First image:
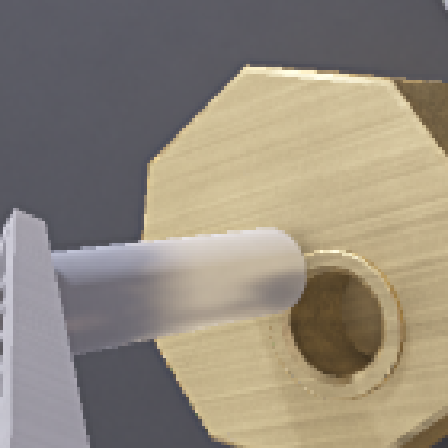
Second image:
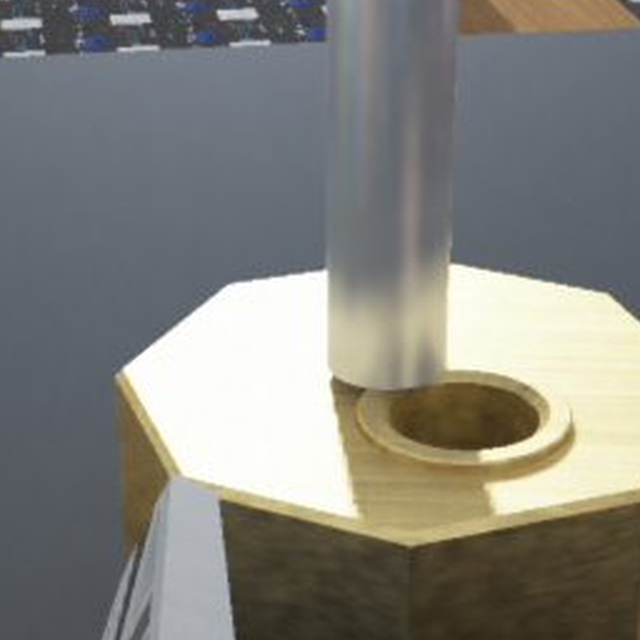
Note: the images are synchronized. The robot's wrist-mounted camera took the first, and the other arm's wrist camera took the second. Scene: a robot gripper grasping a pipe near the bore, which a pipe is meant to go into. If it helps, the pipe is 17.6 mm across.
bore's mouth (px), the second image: (464, 408)
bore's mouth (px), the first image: (331, 325)
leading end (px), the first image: (269, 270)
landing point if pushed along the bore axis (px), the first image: (270, 270)
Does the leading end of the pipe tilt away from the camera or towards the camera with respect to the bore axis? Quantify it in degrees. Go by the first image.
0°
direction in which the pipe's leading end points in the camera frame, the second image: [-0.01, 0.89, 0.45]
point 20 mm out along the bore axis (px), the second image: (469, 277)
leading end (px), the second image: (386, 361)
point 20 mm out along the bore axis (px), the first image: (277, 338)
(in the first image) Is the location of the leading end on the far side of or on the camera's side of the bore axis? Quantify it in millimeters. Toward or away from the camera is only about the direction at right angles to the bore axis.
11.7 mm to the far side
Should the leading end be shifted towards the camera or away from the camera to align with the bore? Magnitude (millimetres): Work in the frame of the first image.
11.7 mm towards
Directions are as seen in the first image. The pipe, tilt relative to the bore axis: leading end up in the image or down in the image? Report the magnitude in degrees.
0°
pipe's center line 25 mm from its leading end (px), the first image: (198, 282)
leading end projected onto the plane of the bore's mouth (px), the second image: (386, 362)
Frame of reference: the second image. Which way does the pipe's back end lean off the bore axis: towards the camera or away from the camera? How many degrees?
0°
